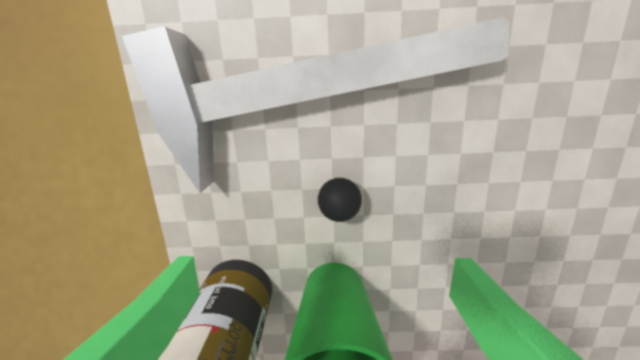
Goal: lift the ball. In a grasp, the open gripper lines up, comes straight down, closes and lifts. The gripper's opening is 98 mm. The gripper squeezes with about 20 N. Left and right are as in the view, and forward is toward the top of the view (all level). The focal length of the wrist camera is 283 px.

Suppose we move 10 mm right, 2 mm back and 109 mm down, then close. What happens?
It's held firmly, and lifts cleanly.

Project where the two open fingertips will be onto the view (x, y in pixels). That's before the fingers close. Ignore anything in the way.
(272, 186) and (403, 186)
